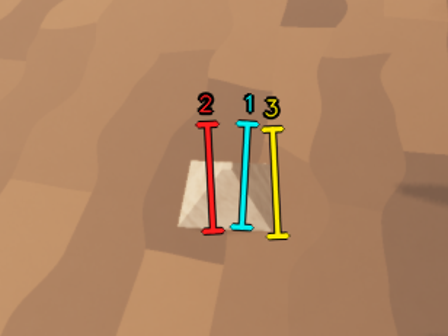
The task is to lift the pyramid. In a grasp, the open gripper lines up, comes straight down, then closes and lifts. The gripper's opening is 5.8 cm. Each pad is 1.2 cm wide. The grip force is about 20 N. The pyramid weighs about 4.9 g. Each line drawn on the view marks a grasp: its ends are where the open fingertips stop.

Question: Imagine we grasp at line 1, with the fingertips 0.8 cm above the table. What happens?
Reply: It slips out of the fingers as they lift.
